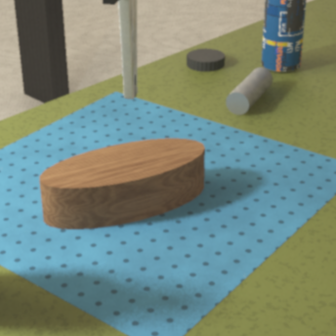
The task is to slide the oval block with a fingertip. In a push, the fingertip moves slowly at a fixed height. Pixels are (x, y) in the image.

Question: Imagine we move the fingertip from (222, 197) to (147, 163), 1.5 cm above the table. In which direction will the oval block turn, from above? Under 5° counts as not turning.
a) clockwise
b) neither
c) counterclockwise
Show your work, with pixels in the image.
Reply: In the image, it goes mostly left.
The center of mass is at (125, 182). Projected to the push's height, it's at (125, 188).
The push's line passes above the center of mass.
Pushing left, above the center of mass, turns it counterclockwise.
Answer: c
